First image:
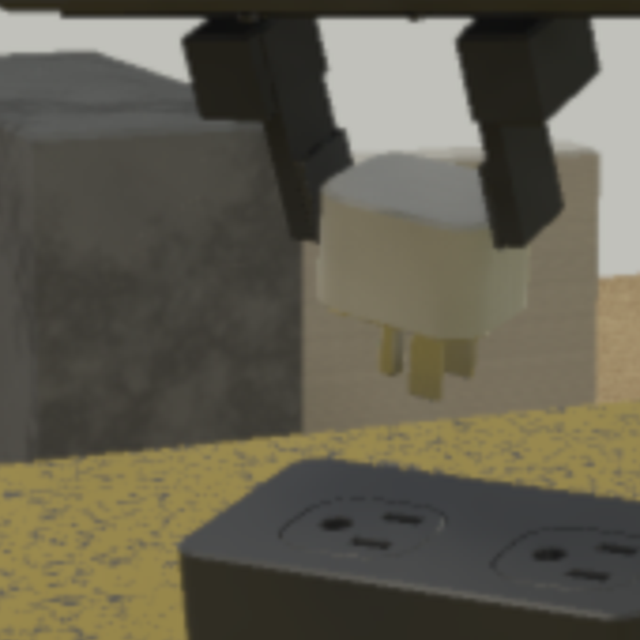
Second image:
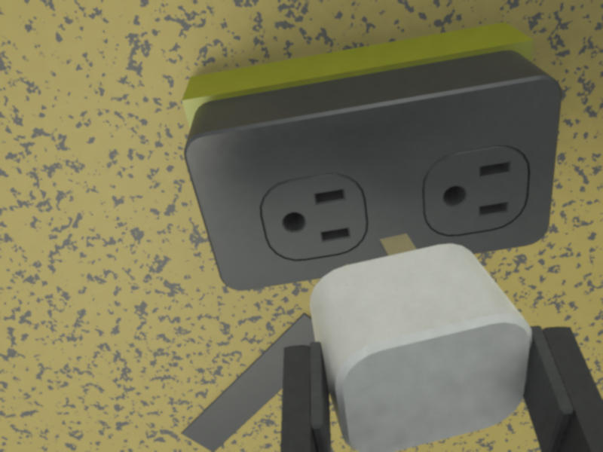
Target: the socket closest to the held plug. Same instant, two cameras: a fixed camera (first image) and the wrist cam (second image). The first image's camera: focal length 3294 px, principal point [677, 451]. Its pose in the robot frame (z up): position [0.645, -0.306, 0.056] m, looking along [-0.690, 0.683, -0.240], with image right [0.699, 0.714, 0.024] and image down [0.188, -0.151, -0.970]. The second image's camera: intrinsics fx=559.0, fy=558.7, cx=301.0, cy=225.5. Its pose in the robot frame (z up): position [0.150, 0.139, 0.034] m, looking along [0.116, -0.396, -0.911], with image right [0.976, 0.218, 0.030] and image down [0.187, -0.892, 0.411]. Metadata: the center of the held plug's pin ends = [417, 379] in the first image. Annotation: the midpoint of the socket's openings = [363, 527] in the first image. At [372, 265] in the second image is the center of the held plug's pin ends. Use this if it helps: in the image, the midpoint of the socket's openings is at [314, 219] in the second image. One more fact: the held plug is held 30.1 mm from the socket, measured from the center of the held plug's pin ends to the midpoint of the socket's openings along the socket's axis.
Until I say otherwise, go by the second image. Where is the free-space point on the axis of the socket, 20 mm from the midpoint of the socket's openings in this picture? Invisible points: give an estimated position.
[320, 261]
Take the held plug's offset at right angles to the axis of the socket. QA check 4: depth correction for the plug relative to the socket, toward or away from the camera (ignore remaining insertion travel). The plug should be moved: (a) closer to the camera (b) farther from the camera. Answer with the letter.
b
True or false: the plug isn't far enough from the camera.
True
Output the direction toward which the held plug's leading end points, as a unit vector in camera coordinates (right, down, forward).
[-0.19, -0.52, 0.83]
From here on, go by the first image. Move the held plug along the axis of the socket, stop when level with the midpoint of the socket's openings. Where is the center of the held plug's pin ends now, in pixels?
[427, 527]
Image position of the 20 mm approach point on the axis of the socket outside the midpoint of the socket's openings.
[355, 429]
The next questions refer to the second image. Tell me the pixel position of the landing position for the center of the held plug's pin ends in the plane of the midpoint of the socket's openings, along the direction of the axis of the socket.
[355, 200]
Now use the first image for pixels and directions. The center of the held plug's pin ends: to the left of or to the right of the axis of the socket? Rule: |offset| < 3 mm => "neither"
Right
